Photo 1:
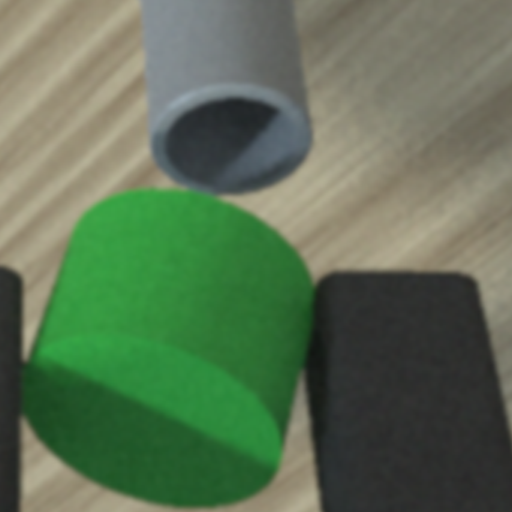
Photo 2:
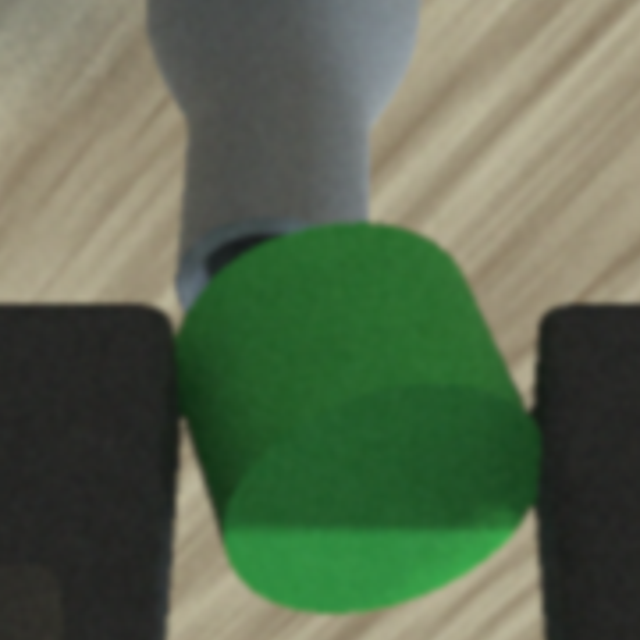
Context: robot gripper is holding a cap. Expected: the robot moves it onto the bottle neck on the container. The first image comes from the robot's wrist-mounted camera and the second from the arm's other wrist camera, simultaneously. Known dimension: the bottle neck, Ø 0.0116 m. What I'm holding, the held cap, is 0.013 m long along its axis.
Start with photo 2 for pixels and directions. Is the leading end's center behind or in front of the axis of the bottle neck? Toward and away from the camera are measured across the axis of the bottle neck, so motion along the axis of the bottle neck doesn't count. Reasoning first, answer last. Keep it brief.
Photo 2: leading end at (320, 337), bottle neck at (272, 291)
Photo 1: leading end at (191, 273), bottle neck at (231, 143)
Let g be the gap along the axis, d the offset away from photo 2's camera, and s the offset to the right in photo 2
s ≈ 2.9 mm
In photo 2 it looks 2.5 mm out along the axis: 0.69 g + 0.72 d - 0.01 s = 2.5
In photo 1 it looks 8.5 mm out along the axis: 0.74 g - 0.66 d - 0.12 s = 8.5
Solving: g = 8.1 mm, d = -4.3 mm
Final answer: in front

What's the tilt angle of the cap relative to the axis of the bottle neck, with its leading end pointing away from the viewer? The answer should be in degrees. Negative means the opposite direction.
1
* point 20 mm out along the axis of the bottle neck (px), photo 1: (255, 383)
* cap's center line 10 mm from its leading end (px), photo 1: (157, 391)
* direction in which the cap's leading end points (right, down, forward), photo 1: [0.29, -0.60, 0.75]
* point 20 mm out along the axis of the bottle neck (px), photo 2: (262, 553)
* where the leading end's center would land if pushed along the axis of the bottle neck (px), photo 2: (322, 238)
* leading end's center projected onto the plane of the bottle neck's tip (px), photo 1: (184, 183)

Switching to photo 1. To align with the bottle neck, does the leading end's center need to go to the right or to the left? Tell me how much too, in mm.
3.5 mm right
